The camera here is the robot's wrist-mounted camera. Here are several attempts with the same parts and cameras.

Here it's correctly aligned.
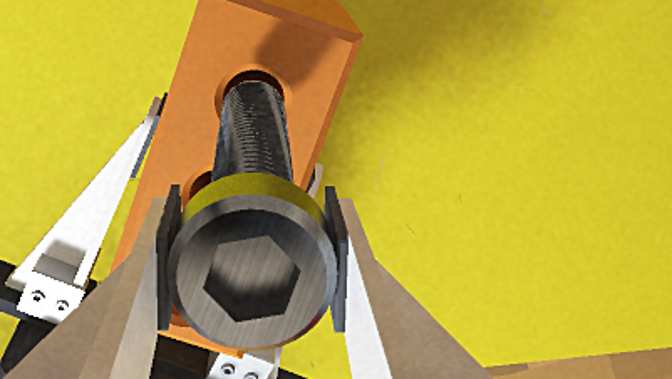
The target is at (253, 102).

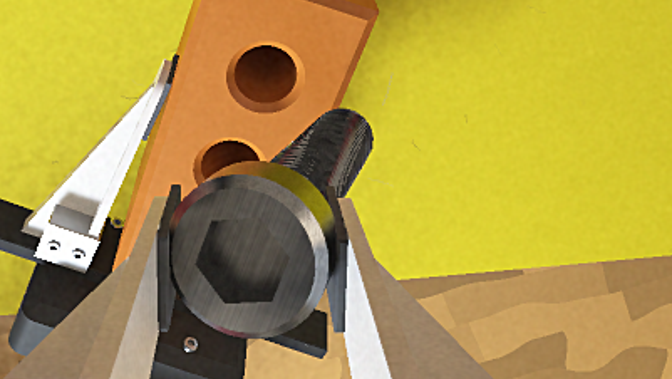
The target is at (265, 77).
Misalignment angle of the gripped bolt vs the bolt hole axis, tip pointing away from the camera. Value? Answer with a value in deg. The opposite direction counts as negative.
18
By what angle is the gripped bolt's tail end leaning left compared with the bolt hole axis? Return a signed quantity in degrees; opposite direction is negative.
13

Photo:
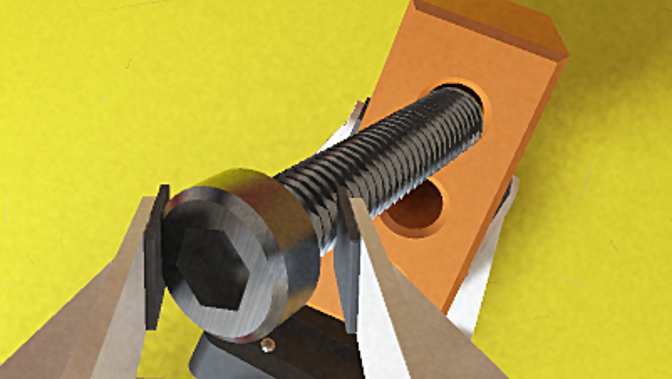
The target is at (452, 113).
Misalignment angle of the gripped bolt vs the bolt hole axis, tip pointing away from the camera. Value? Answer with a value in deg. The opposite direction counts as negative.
-1
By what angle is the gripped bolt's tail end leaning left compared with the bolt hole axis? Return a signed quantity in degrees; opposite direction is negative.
21

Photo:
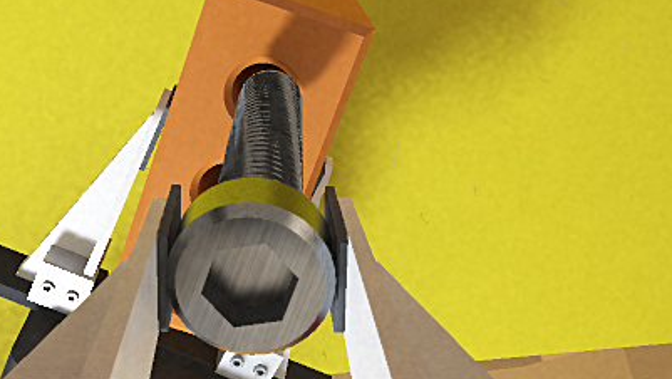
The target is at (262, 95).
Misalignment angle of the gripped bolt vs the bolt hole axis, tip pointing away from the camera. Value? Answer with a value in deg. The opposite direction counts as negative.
-1
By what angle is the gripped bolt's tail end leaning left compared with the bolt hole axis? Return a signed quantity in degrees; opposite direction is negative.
1

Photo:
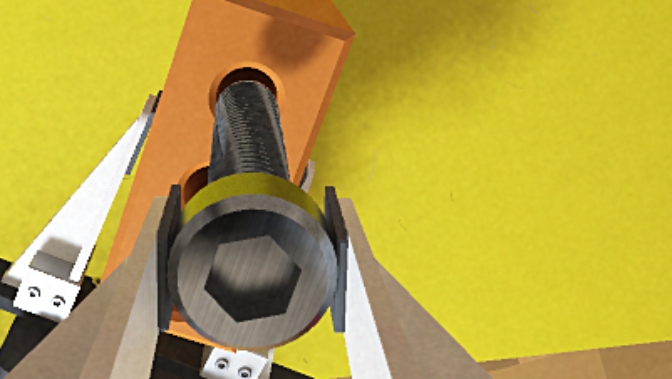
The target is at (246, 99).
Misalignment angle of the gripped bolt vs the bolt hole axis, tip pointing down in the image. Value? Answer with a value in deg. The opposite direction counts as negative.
0
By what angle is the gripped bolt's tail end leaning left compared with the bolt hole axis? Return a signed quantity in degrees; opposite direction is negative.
-1

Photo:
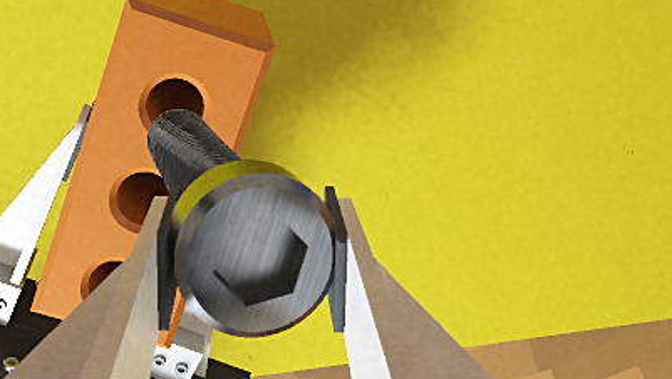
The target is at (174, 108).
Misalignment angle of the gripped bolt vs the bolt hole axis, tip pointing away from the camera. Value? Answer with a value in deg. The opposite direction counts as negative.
7
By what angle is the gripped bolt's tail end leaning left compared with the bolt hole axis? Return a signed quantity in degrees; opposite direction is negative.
-9

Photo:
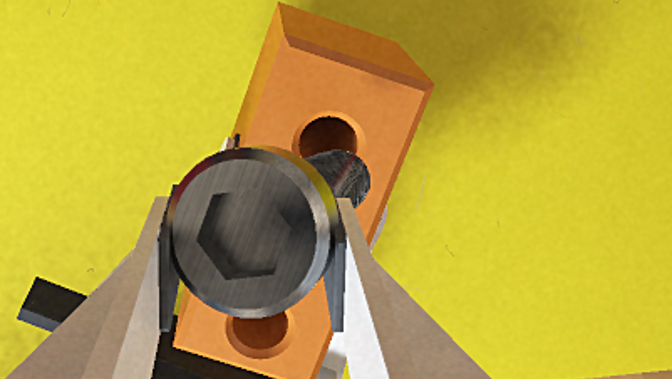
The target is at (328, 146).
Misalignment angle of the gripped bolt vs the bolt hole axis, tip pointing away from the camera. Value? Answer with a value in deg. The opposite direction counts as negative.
18
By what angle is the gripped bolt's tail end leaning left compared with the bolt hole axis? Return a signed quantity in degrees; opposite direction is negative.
10
